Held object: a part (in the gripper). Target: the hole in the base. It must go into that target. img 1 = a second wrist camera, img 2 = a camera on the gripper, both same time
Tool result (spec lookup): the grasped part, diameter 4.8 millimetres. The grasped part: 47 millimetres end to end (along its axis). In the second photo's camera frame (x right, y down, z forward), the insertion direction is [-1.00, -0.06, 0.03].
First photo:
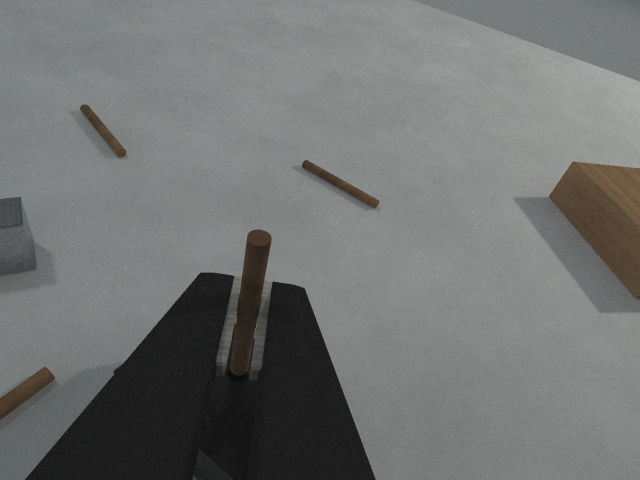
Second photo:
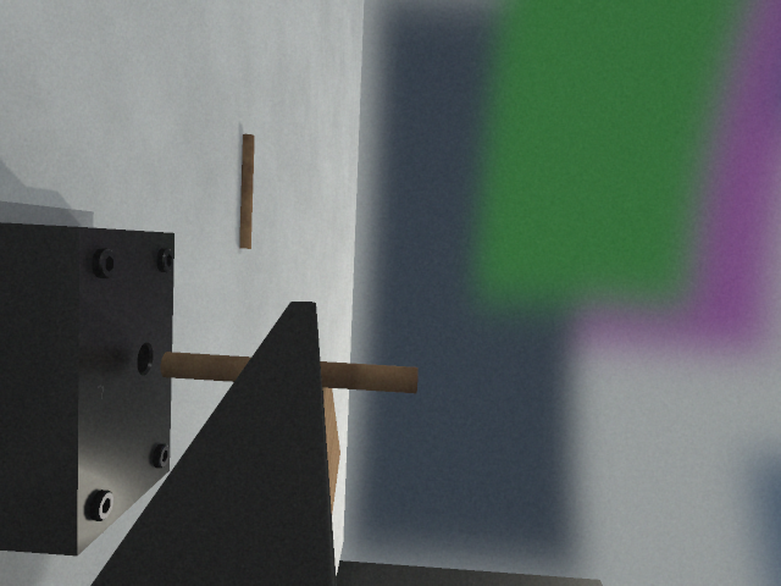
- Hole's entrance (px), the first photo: [237, 372]
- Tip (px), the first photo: [239, 367]
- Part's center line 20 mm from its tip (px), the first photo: [246, 321]
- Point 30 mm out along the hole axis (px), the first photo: [248, 303]
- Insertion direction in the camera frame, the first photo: [-0.20, 0.73, 0.66]
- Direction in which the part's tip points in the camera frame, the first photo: [-0.20, 0.73, 0.66]
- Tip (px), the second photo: [166, 364]
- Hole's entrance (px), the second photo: [145, 358]
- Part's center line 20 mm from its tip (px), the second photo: [272, 371]
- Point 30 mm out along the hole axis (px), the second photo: [303, 368]
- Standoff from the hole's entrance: 4.3 mm
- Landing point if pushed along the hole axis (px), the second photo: [143, 363]
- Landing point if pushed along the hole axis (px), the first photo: [238, 375]
